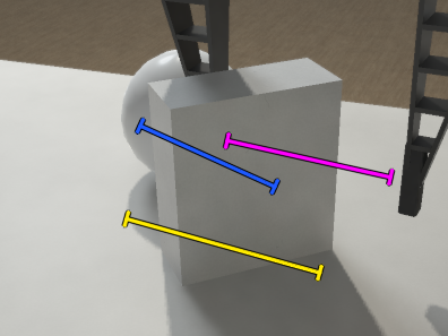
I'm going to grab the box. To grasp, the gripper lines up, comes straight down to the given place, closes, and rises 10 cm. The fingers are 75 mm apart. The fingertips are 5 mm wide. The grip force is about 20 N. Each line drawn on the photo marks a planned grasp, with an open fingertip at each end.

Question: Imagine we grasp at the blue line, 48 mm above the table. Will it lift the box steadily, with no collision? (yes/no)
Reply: yes
